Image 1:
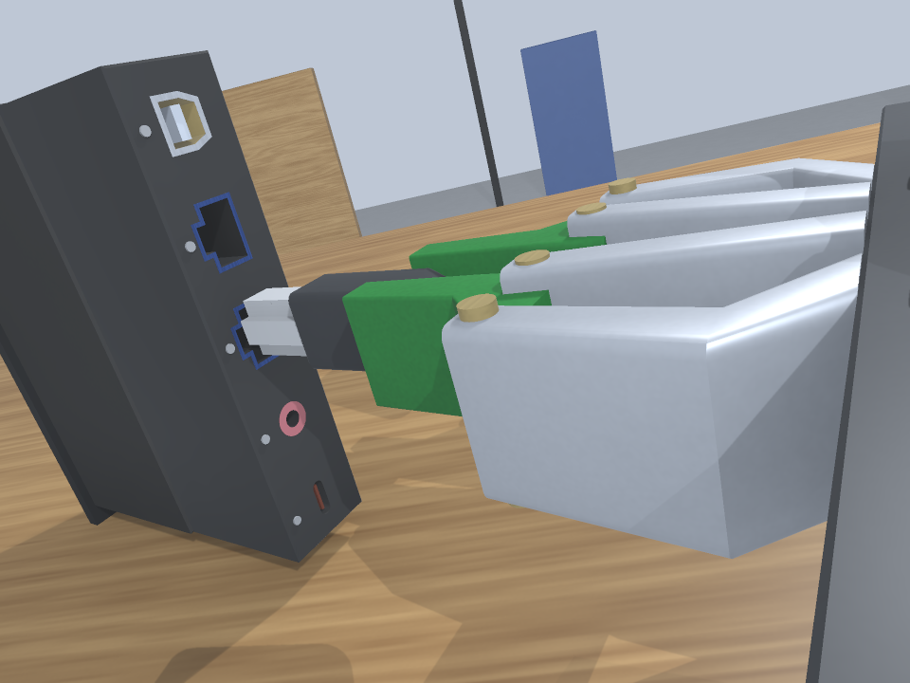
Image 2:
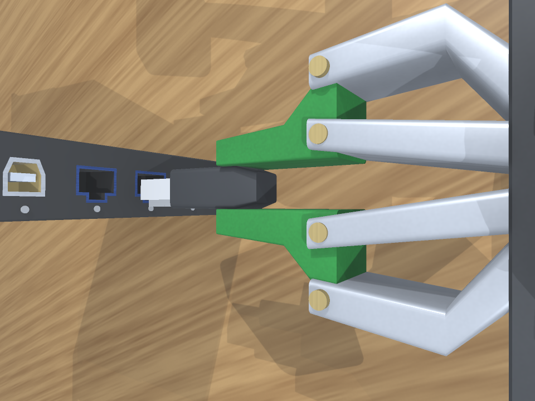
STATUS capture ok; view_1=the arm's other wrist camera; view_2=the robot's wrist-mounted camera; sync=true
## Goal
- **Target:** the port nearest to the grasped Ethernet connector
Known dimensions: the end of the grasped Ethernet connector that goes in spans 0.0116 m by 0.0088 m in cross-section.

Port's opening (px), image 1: [260, 330]
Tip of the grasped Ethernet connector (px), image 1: [264, 321]
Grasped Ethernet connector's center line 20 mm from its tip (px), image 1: [338, 321]
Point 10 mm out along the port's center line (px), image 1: [293, 331]
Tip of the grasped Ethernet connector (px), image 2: [153, 190]
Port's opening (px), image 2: [151, 184]
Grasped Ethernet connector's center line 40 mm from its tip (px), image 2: [250, 188]
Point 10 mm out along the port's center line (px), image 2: [171, 184]
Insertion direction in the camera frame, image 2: [-0.84, -0.03, 0.54]
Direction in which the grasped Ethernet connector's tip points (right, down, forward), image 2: [-0.84, 0.00, 0.54]
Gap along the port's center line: 5.1 mm
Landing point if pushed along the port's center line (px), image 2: [143, 190]
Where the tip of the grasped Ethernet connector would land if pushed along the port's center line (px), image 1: [247, 321]
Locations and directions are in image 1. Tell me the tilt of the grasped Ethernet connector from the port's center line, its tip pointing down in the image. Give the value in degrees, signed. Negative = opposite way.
0
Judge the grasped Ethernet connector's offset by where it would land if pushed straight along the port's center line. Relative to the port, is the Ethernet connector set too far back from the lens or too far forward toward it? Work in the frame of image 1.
Too far forward toward the lens, 3.3 mm.
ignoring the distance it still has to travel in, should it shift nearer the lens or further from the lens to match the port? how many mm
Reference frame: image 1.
further from the lens, 3.3 mm
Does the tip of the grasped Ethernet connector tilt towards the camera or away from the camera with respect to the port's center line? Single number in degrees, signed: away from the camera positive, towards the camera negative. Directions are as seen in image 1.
-1
